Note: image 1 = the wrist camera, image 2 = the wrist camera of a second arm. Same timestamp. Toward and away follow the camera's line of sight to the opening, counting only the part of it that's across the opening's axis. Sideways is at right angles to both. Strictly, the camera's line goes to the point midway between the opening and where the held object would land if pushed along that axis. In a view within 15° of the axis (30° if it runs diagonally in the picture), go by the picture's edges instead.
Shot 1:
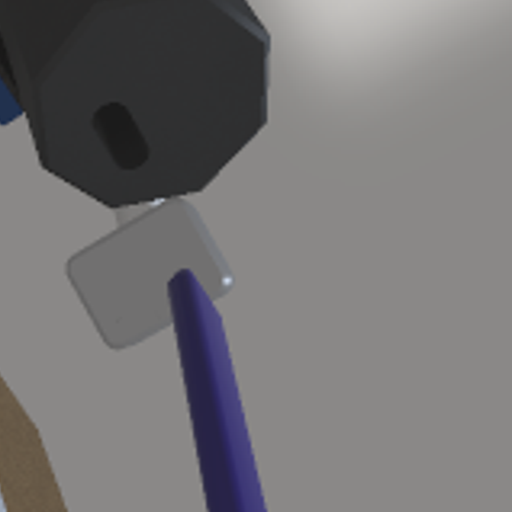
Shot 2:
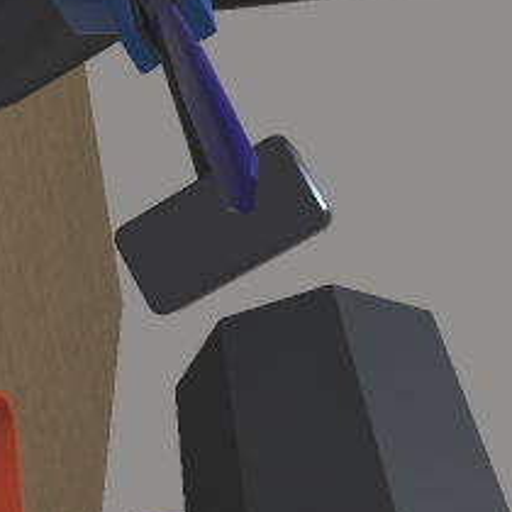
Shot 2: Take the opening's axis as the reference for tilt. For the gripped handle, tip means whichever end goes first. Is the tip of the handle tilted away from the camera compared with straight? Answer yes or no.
no
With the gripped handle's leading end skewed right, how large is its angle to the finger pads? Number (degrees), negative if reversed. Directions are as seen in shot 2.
3
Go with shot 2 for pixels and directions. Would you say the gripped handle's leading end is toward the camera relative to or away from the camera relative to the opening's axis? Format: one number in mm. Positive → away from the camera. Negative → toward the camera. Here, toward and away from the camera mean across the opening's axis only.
-9.6
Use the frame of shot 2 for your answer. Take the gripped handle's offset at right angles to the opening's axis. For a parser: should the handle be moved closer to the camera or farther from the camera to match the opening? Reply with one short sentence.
It should be moved farther from the camera.
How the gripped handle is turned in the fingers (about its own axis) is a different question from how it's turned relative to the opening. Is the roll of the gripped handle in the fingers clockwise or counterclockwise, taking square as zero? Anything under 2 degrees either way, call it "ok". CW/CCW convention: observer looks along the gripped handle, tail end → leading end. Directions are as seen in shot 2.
Counterclockwise
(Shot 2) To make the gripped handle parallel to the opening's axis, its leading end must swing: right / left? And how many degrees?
7 degrees left
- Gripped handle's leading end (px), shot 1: [190, 286]
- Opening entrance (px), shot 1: [121, 137]
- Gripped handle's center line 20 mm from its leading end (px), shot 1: [210, 381]
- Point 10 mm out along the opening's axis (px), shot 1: [136, 174]
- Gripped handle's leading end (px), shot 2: [247, 195]
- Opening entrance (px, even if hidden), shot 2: [266, 370]
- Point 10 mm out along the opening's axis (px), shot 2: [256, 316]
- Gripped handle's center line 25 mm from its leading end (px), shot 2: [213, 118]
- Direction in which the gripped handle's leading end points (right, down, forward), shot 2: [0.12, 0.61, -0.78]
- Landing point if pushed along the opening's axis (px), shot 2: [272, 319]
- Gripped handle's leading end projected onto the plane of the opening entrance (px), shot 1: [147, 183]
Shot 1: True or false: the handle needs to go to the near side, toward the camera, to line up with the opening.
True
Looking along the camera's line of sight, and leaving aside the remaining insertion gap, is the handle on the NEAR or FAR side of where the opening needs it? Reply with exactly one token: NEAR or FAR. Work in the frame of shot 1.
FAR
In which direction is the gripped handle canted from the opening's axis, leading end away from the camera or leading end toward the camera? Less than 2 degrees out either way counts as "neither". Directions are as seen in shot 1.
Away
